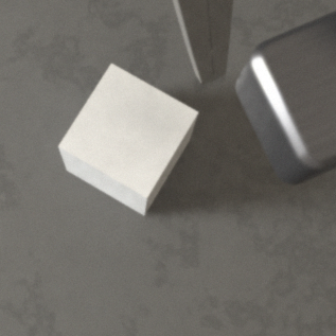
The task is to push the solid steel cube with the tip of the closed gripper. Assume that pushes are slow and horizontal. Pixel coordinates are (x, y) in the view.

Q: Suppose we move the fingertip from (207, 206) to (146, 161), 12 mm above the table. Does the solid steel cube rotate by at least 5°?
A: No.
